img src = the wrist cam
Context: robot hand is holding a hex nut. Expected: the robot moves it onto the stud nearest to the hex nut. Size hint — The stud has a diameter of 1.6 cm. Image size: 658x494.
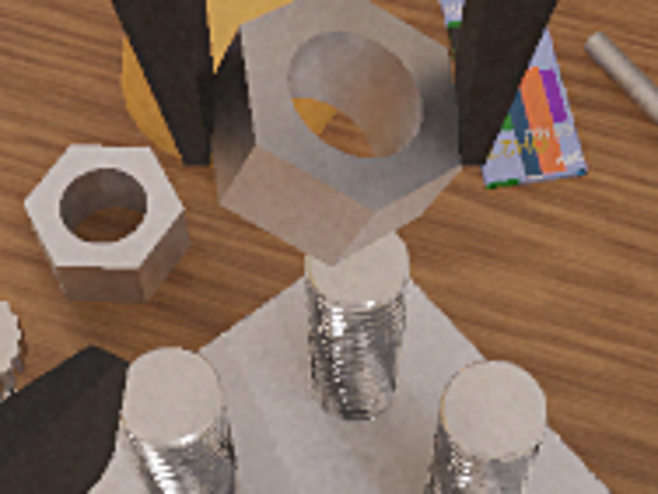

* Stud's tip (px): (357, 259)
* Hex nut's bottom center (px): (312, 156)
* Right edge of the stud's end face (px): (406, 259)
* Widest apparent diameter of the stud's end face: 98 px
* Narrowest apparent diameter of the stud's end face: 85 px
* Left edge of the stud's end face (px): (309, 259)
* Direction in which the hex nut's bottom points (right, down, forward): [-0.37, 0.33, 0.87]
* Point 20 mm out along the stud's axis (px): (359, 185)
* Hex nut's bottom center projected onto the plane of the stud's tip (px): (317, 312)
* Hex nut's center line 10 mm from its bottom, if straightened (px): (311, 106)

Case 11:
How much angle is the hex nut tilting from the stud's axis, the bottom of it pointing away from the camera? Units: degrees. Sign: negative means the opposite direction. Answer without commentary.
1

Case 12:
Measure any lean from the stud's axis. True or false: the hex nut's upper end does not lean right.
false

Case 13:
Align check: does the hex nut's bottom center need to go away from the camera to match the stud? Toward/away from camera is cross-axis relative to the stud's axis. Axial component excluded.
Yes

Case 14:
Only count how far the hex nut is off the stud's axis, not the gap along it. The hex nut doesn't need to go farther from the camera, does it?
Yes, it does.

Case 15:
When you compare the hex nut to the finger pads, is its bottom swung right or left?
Left

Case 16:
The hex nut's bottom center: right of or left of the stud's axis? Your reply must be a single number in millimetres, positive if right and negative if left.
-6.0

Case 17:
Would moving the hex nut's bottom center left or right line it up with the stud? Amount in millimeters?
Right, 6.0 mm
